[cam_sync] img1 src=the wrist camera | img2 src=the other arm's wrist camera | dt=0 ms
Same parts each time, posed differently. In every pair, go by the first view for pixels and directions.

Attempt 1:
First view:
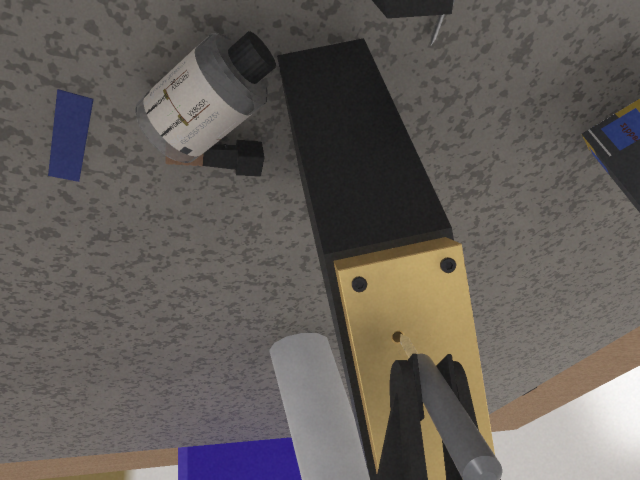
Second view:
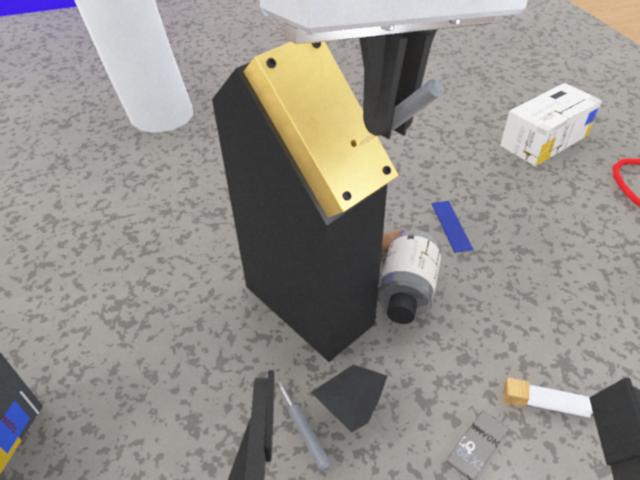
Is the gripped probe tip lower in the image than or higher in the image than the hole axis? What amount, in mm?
2 mm higher
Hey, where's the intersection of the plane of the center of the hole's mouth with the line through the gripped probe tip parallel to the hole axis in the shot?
(398, 330)

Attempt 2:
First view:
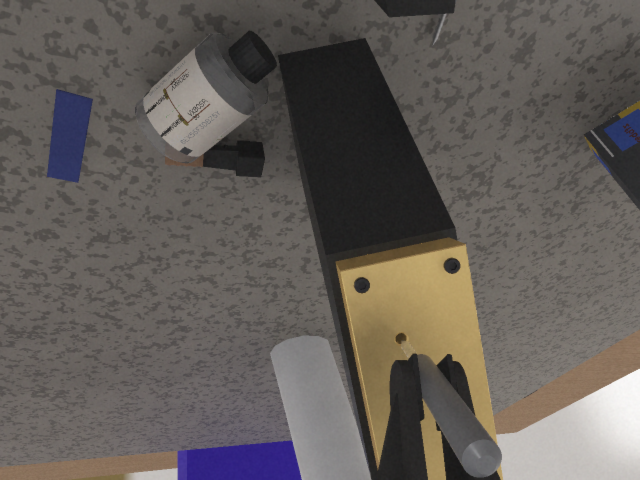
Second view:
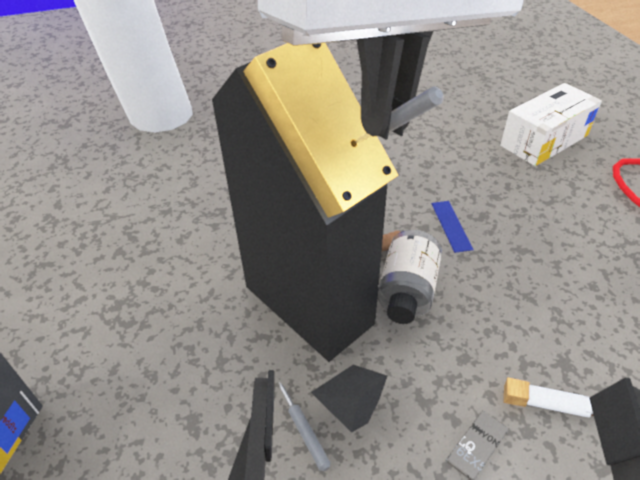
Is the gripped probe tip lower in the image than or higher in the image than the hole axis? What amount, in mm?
0 mm
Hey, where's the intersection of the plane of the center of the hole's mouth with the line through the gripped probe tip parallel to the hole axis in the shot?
(401, 339)

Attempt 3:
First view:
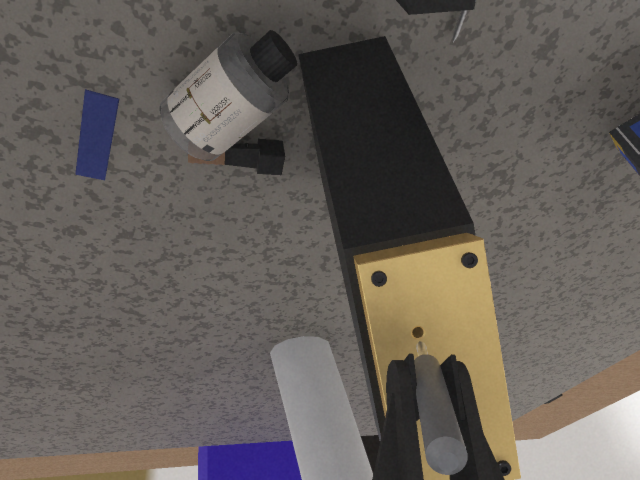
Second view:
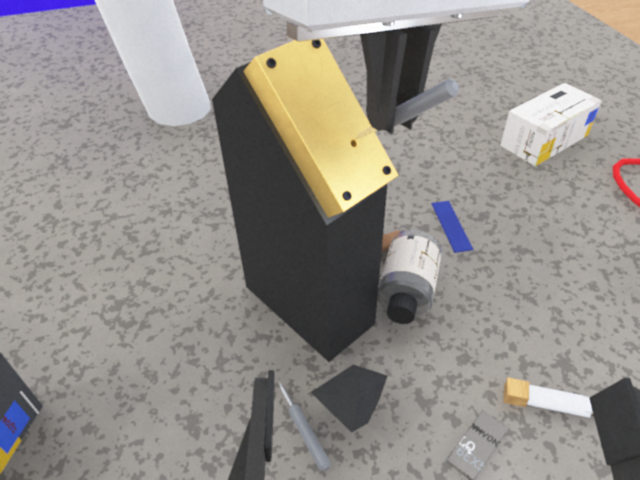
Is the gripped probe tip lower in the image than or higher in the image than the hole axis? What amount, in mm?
2 mm lower
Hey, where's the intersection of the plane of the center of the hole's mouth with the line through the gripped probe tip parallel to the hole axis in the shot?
(418, 338)

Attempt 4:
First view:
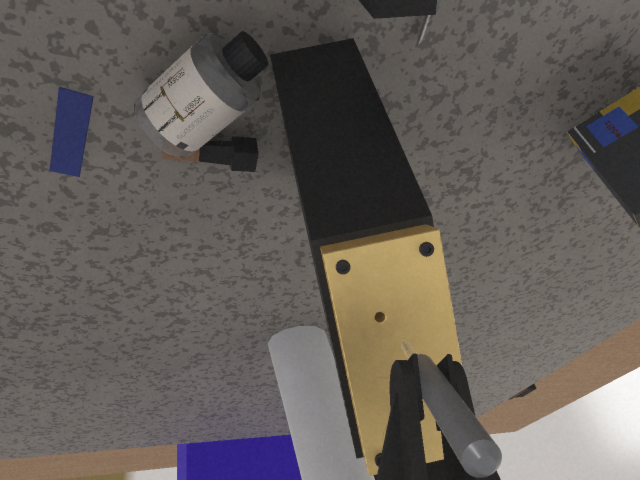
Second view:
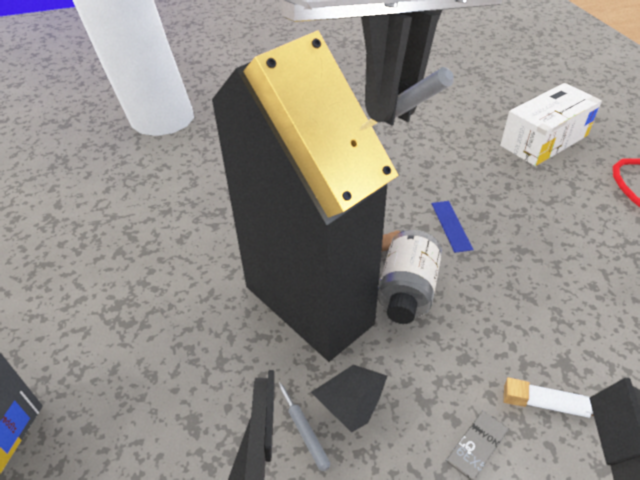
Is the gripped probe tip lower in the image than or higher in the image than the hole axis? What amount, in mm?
3 mm lower
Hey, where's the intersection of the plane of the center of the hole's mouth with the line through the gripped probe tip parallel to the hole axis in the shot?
(393, 326)
